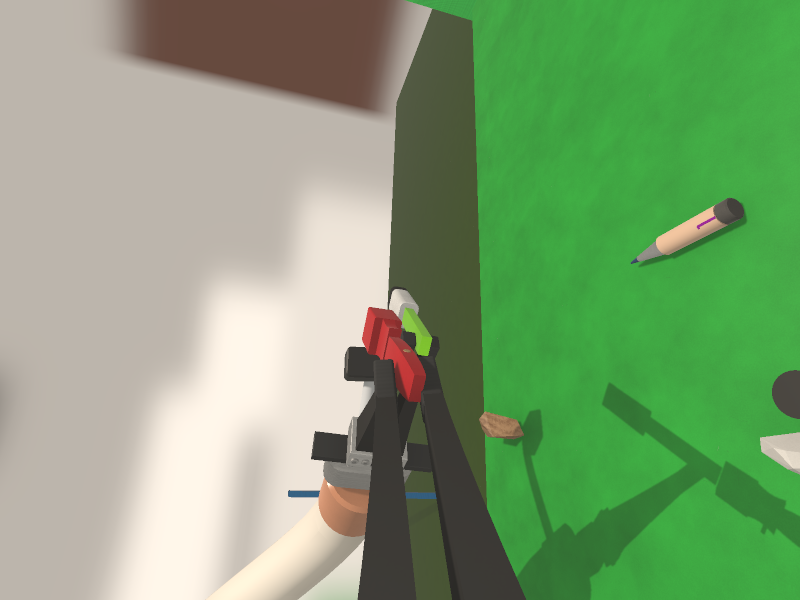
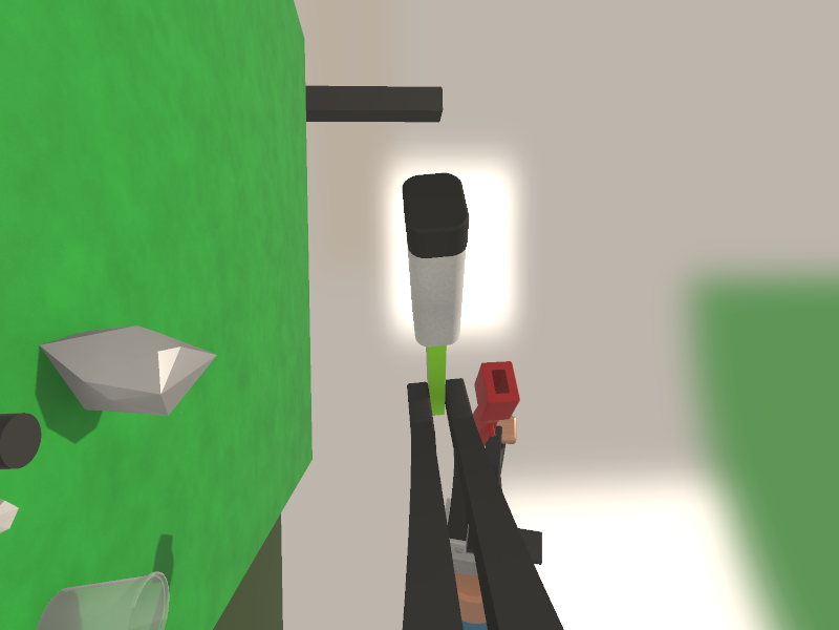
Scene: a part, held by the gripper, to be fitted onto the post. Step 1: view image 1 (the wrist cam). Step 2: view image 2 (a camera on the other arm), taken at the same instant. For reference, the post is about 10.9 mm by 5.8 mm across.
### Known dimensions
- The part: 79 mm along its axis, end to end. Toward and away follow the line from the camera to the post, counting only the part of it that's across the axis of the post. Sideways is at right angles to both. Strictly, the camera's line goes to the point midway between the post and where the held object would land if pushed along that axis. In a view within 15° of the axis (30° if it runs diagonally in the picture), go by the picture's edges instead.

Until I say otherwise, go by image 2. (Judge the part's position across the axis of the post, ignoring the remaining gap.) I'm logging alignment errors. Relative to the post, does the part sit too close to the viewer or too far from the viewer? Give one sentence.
It sits too far from the viewer.
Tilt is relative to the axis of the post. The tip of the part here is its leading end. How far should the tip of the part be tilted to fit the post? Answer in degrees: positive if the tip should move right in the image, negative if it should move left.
-5°
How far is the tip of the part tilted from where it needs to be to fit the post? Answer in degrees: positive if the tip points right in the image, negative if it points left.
+5°
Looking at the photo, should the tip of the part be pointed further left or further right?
It should be pointed further left.
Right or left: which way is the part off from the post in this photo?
It's off to the right.
